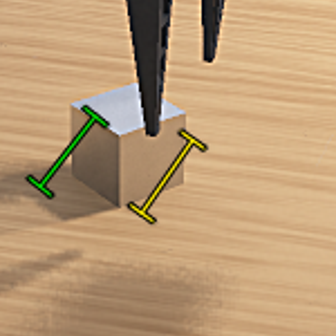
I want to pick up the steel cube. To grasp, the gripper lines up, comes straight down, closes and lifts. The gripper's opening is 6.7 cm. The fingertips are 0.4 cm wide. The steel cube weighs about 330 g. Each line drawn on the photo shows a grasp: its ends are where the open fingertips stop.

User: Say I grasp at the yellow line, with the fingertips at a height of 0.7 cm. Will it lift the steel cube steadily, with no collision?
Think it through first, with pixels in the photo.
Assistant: Open fingertips: (141, 213) and (192, 140)
Way in: clear.
The fingers overlap it by 2.8 cm from their tips.
They meet a corner or a slope.
That's too steep for friction to hold.
Answer: No.
